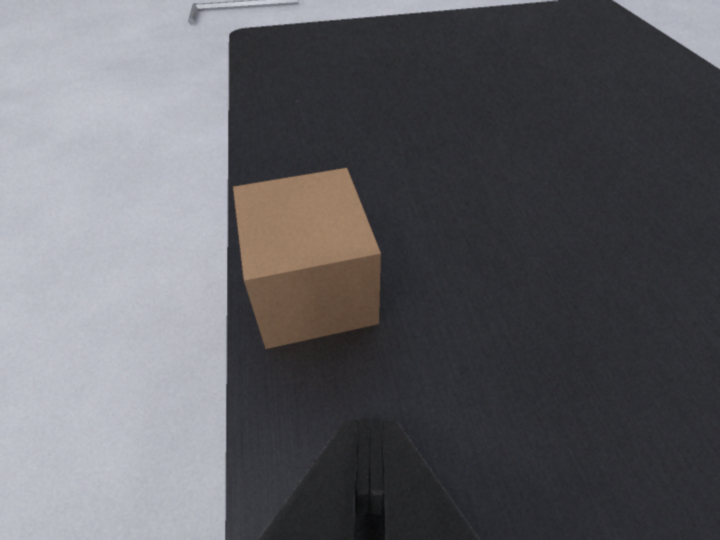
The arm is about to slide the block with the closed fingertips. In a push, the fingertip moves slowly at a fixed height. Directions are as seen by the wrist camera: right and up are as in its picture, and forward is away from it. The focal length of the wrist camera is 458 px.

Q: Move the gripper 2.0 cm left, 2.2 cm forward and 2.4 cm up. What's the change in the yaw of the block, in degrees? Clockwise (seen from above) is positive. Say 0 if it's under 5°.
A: 12

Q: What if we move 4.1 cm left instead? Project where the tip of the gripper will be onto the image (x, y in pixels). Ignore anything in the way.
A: [187, 427]

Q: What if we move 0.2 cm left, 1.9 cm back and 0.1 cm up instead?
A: [361, 460]

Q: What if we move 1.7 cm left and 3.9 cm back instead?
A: [257, 524]

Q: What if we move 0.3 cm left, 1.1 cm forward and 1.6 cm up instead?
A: [355, 346]
